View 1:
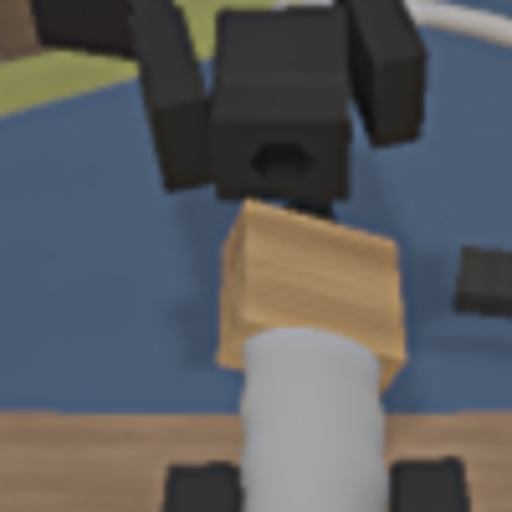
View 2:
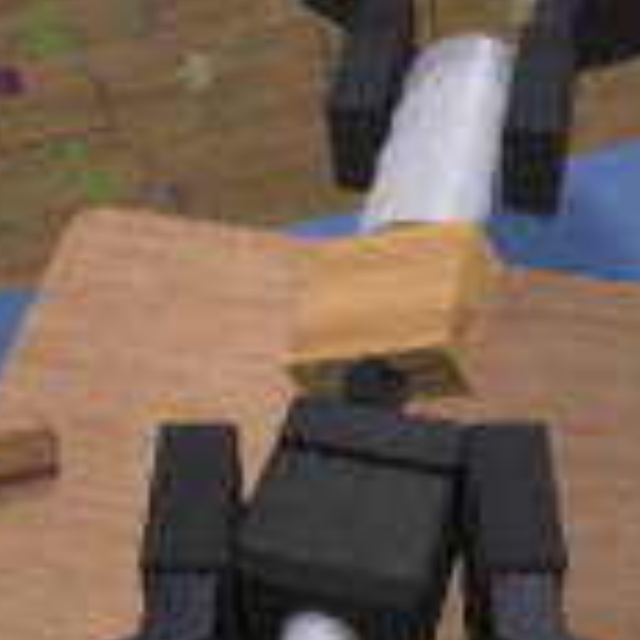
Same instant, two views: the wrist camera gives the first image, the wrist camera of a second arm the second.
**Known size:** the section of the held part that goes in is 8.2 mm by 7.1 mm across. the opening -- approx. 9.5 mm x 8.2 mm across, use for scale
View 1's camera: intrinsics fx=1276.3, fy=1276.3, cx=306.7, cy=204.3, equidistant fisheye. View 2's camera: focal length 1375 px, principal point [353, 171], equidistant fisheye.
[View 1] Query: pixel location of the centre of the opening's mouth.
[281, 162]

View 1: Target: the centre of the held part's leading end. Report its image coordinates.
[308, 215]

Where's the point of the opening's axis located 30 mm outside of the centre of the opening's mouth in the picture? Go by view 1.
[279, 347]

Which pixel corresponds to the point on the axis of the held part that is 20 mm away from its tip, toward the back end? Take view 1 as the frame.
[311, 324]

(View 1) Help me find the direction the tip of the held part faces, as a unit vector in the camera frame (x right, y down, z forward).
[-0.02, -0.68, 0.74]

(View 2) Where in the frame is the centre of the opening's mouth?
[380, 468]

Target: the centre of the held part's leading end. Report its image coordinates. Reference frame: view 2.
[366, 416]

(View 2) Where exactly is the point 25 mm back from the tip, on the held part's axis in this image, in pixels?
[411, 260]

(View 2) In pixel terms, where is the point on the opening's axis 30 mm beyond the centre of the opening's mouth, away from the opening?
[437, 301]

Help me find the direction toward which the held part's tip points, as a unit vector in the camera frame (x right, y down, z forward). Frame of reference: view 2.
[-0.23, 0.67, -0.71]

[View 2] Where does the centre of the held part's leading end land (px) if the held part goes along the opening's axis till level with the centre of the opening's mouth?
[347, 468]

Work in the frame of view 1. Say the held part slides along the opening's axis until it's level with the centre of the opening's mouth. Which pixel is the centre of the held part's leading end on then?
[308, 166]

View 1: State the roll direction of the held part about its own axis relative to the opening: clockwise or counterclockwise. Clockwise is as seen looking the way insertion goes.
clockwise

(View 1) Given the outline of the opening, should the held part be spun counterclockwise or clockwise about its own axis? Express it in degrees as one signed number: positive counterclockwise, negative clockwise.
23.1

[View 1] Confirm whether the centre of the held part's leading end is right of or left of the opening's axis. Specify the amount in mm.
3.7 mm right

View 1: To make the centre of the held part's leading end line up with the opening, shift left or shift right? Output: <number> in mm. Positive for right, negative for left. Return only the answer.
-3.7

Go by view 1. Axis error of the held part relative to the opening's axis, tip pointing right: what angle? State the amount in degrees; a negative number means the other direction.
-0.8

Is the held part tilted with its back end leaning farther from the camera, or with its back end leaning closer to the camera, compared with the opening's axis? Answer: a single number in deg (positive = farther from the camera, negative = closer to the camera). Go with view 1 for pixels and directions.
-9.9

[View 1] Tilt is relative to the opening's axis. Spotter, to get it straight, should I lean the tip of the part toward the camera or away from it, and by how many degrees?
Toward the camera, 9.9°

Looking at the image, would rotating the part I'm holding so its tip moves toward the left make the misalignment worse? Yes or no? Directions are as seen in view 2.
No

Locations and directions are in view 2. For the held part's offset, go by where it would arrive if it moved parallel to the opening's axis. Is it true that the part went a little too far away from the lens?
Yes

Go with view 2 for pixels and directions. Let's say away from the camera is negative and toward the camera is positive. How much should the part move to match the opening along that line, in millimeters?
+1.7 mm
